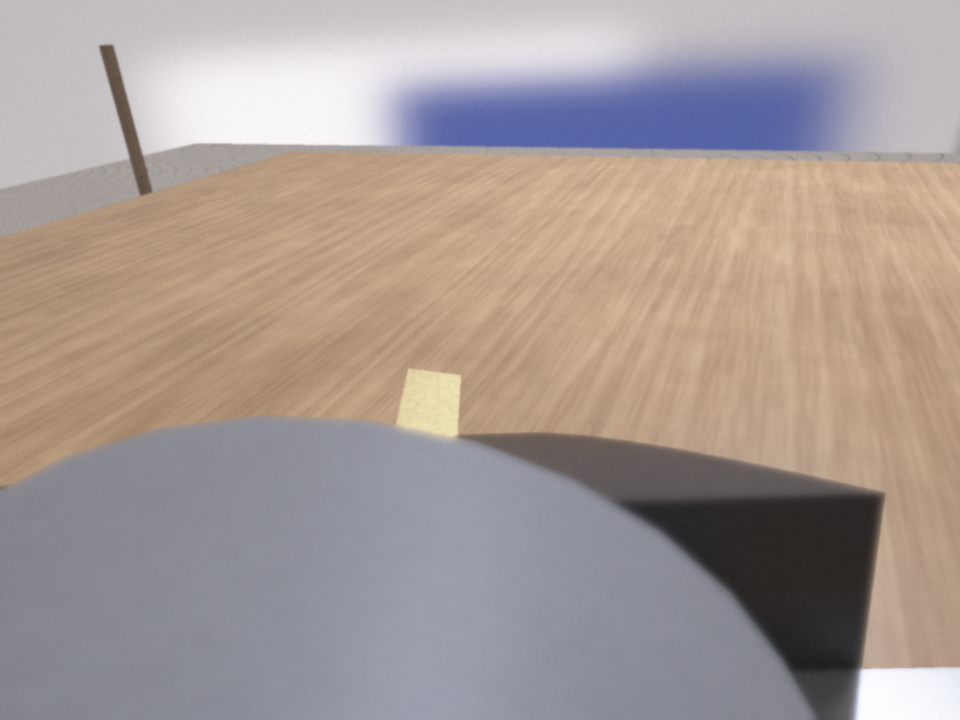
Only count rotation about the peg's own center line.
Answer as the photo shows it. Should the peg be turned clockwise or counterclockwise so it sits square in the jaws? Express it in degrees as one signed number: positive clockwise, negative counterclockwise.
-11
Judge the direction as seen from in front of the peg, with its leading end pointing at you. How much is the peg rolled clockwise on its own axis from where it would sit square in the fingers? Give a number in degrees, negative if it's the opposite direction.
-11
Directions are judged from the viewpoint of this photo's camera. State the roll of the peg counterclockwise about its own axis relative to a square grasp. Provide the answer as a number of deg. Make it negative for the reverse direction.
-11
